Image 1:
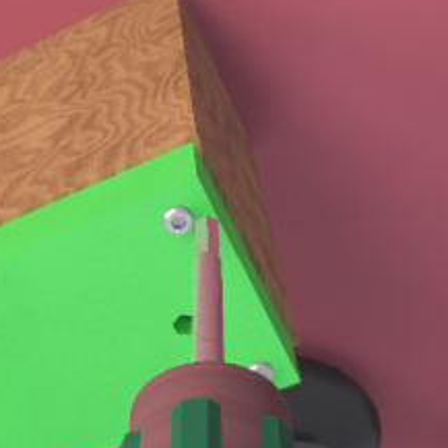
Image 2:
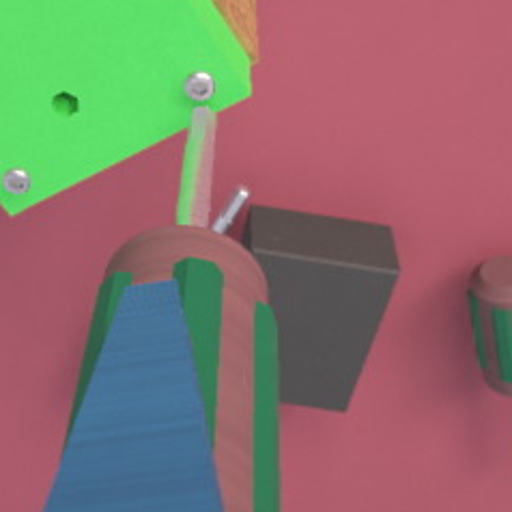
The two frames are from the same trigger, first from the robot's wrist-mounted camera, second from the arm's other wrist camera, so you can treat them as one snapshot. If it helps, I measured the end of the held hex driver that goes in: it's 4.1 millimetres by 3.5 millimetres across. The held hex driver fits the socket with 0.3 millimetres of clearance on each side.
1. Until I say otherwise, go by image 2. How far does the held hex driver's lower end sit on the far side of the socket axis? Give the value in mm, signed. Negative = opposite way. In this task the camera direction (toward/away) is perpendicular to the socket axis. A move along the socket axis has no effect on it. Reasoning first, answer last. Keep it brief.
Image 2: tip at (203, 116), socket at (65, 104)
Image 1: tip at (207, 225), socket at (185, 325)
Let g be the gap along the axis, d the offset away from image 2's camera, and s the offset to the right in image 2
s ≈ 20.9 mm
In image 2 it looks -3.3 mm out along the axis: 0.53 g + 0.84 d - 0.11 s = -3.3
In image 1 it looks 4.6 mm across the axis (right is positive): 0.94 d + 0.34 s = 4.6
Solving: g = 2.3 mm, d = -2.7 mm
Final answer: -2.7

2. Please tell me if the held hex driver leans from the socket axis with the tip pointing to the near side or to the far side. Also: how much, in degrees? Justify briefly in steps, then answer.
Tip at (203, 116)
30 mm back along its center line: (190, 232)
If it were straight, that would be at (198, 244)
The difference has a component of 10.7 px to the near side
At about 6.35 px/mm, that's 10.7 / 6.35 = 1.7 mm
Its back end leans asin(1.7 / 30) = 3° that way, so its tip points to the far side
Final answer: far side, 3°

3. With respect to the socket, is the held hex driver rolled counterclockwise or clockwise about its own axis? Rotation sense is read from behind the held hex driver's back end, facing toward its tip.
clockwise

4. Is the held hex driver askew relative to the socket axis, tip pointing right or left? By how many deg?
right, 2°

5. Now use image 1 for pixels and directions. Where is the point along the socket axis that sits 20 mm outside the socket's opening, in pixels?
(193, 406)

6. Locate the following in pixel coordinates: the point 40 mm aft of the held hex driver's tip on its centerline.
(209, 409)

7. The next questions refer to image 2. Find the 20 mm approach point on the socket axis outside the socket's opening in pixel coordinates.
(45, 180)

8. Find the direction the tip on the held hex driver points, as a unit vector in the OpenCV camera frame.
[0.12, -0.51, 0.85]

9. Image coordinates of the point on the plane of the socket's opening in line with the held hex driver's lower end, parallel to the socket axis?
(203, 108)

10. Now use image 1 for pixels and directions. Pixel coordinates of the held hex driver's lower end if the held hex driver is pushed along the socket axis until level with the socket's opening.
(206, 217)

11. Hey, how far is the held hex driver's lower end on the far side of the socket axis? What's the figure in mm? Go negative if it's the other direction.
-20.4
